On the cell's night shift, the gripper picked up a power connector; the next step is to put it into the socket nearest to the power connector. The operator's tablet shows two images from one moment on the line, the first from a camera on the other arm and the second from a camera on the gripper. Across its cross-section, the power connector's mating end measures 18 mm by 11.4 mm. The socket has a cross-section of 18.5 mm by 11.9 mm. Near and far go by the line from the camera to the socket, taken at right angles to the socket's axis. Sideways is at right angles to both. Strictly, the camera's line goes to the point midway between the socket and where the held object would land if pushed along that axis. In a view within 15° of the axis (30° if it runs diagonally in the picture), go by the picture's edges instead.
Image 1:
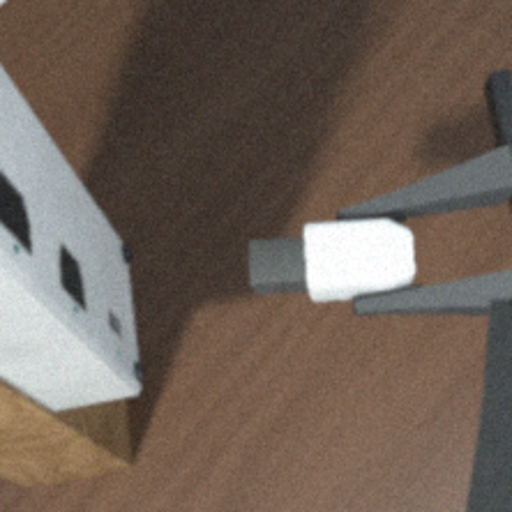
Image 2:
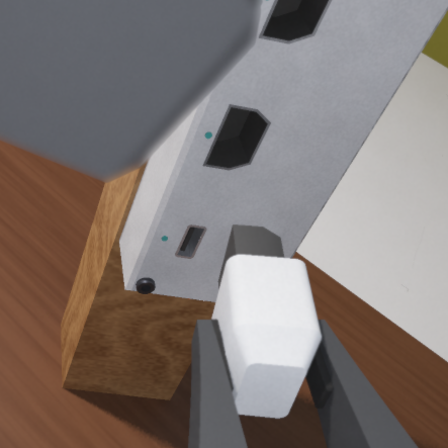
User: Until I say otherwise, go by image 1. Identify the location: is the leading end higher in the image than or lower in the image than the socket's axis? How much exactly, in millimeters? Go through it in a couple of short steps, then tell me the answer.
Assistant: Leading end at (253, 267), socket at (72, 276)
Gap along the axis ≈ 43.8 mm
Pushed straight in, it lands at (79, 300)
Its miss has a component of 24.4 px toward the bottom of the picture
Scale that way ≈ 4.03 px/mm
Offset = 24.4 / 4.03 = 6.1 mm
=> 6.1 mm lower

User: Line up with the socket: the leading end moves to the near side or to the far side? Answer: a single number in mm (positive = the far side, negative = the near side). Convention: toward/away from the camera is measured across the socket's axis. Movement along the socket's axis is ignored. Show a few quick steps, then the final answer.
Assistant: Image 1: leading end at (253, 267), socket at (72, 276)
Image 2: leading end at (249, 255), socket at (238, 140)
Let g be the gap along the axis, d the offset away from image 1's camera, and s the offset downward in image 1
s ≈ 6.1 mm
In image 1 it looks 42.9 mm out along the axis: 0.97 g + 0.25 d = 42.9
In image 2 it looks 26.0 mm out along the axis: 0.59 g + 0.78 d - 0.22 s = 26.0
Solving: g = 43.7 mm, d = 2.0 mm
=> -2.0

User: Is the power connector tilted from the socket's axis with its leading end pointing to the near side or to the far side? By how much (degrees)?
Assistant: 2° to the far side

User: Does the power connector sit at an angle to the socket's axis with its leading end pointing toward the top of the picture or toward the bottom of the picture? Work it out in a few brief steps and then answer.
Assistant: Leading end at (253, 267)
30 mm back along its center line: (370, 260)
If it were straight, that would be at (369, 246)
The difference has a component of 14.0 px toward the bottom of the picture
At about 3.91 px/mm, that's 14.0 / 3.91 = 3.6 mm
Its rear end leans asin(3.6 / 30) = 7° that way, so its leading end points toward the top of the picture
=> up

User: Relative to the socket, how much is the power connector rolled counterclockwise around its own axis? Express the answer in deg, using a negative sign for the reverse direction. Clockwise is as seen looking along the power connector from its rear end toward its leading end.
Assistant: 11

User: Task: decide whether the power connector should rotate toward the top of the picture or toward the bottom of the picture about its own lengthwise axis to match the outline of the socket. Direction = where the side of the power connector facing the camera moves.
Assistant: up

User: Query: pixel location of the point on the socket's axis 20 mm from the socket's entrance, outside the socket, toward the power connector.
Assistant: (153, 261)

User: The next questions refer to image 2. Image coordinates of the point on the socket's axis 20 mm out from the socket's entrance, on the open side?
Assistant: (253, 183)

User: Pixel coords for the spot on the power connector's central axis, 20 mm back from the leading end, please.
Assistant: (257, 316)

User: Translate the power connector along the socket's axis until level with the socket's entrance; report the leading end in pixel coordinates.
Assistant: (216, 150)
